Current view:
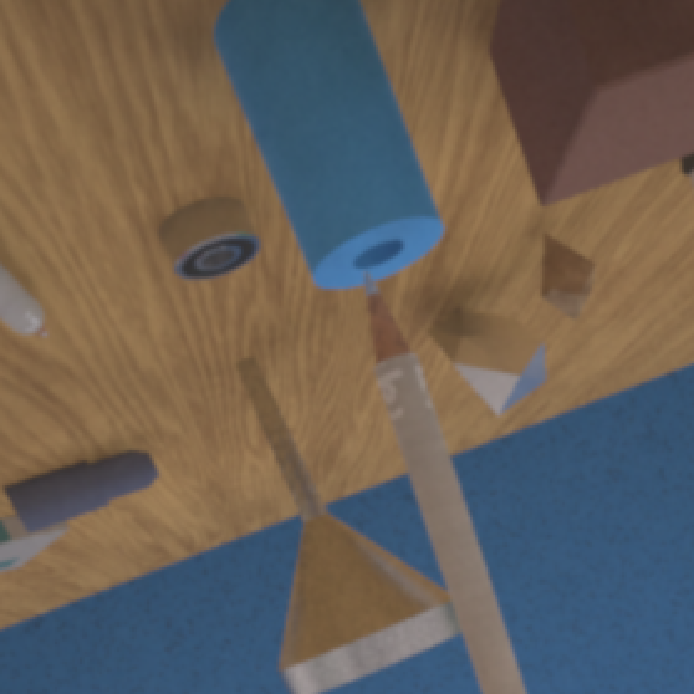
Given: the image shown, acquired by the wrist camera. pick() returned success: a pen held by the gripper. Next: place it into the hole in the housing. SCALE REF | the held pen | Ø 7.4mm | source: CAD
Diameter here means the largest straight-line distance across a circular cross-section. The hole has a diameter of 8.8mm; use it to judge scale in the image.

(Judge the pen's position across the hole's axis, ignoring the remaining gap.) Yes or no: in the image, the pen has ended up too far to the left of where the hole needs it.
Yes
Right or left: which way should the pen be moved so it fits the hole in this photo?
right
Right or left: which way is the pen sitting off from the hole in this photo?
left
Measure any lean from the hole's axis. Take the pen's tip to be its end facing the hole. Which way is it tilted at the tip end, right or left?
right
